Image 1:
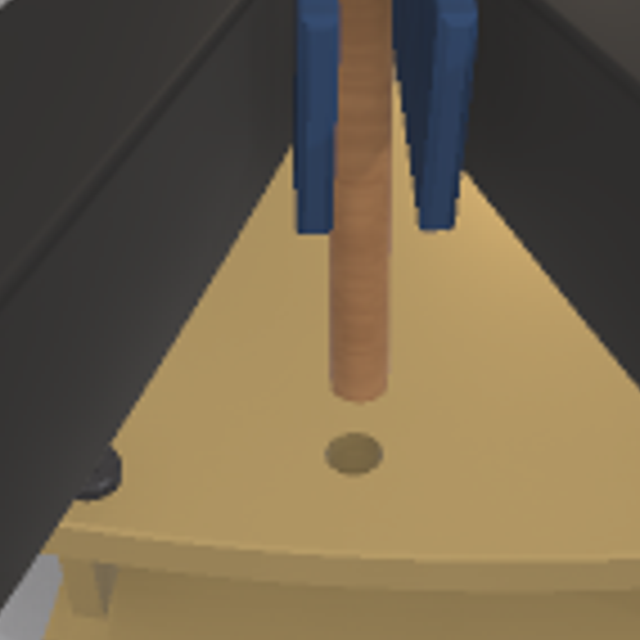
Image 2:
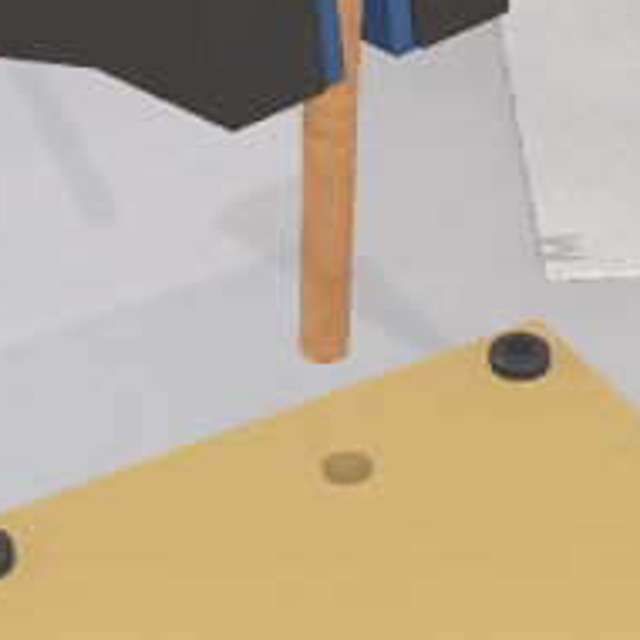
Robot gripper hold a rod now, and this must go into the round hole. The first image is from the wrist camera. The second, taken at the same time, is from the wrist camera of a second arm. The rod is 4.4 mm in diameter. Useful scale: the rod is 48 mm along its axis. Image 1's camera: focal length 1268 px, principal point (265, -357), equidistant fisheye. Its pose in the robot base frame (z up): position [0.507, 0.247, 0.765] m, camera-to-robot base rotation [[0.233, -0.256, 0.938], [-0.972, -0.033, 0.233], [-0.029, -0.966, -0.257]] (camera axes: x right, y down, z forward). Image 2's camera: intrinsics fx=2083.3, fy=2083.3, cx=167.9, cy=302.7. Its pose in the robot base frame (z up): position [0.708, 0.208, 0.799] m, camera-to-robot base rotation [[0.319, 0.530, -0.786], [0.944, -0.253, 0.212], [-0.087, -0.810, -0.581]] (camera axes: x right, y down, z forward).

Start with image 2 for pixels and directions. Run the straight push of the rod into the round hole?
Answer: Not yet. Swing the rod's back end 3° to the left and 5° further from the camera, pivoting on its lower end. Move the rod 1.5 mm to the right and 2.0 mm nearer to the camera. Then guide it straight in.

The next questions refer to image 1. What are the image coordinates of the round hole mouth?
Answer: (354, 453)

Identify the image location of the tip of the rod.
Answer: (359, 383)

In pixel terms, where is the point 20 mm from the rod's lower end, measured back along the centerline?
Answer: (359, 169)

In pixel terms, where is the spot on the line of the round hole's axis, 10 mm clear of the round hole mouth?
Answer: (355, 377)

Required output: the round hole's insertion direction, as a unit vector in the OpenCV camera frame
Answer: [0.03, 0.97, 0.26]

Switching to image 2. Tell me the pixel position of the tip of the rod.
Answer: (323, 346)

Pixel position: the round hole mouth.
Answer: (347, 467)

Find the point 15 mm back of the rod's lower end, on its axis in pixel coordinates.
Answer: (327, 209)

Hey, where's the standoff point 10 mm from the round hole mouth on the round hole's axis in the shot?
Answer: (343, 379)

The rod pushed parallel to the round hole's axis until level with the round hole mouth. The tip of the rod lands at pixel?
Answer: (329, 453)

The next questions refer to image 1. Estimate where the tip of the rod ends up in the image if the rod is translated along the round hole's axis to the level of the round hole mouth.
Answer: (357, 476)

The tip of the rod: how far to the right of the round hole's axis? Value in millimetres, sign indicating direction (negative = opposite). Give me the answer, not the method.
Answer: 0.3

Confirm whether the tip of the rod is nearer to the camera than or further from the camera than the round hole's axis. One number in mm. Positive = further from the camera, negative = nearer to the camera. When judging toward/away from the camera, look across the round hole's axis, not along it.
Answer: -2.5
